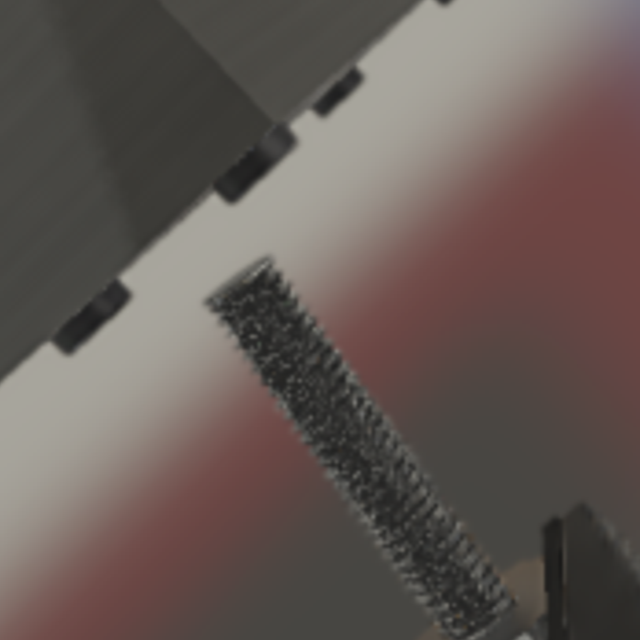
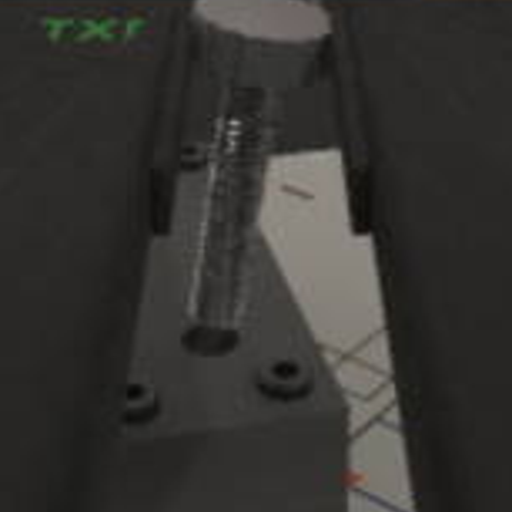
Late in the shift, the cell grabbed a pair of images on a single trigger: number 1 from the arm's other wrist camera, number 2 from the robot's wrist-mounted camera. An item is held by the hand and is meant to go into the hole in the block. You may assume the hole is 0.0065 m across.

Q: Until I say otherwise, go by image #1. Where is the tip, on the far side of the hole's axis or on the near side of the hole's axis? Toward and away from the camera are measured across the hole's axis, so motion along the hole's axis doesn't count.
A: near side
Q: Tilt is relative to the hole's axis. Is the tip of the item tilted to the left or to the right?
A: The tip is tilted to the right.
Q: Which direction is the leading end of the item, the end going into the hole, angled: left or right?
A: right
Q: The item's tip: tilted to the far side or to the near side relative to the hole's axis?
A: near side
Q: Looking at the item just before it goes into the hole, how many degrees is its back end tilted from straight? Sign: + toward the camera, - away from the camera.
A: -3°
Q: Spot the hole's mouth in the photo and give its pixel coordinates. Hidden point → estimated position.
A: (199, 202)
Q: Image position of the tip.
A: (235, 277)
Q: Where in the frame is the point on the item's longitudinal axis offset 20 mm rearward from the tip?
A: (405, 514)
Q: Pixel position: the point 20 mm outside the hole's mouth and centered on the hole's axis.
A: (398, 411)
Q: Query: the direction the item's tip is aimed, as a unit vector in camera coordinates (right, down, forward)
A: [-0.56, -0.82, -0.14]
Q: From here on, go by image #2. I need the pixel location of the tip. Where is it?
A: (215, 315)
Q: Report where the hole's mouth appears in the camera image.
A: (210, 339)
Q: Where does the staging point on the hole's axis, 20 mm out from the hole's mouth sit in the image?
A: (208, 175)
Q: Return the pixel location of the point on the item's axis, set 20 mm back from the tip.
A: (243, 145)
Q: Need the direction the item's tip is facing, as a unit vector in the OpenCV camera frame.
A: [-0.15, 0.94, 0.31]
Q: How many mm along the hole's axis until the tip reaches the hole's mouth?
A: 5.4 mm
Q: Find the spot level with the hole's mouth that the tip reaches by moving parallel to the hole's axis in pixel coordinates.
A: (216, 358)
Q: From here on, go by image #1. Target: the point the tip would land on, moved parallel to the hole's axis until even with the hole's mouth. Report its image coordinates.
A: (180, 219)
